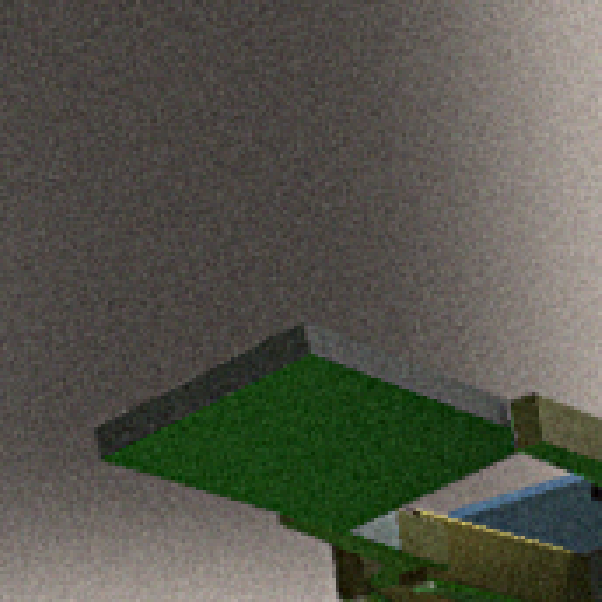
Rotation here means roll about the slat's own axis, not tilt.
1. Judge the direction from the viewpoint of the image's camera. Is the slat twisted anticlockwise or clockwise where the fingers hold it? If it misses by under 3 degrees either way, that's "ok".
Anticlockwise
